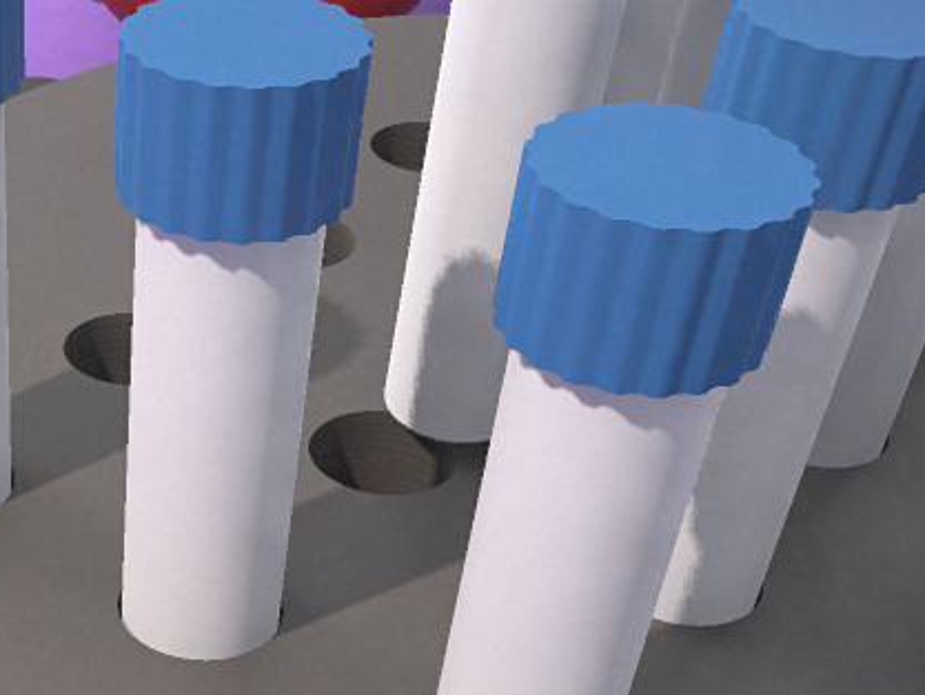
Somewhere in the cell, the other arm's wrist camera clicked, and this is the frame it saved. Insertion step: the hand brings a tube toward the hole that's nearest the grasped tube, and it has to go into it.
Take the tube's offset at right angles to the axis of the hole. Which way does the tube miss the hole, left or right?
right

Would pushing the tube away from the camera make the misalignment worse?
Yes

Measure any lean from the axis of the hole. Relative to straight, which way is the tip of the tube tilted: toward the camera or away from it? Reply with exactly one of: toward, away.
away
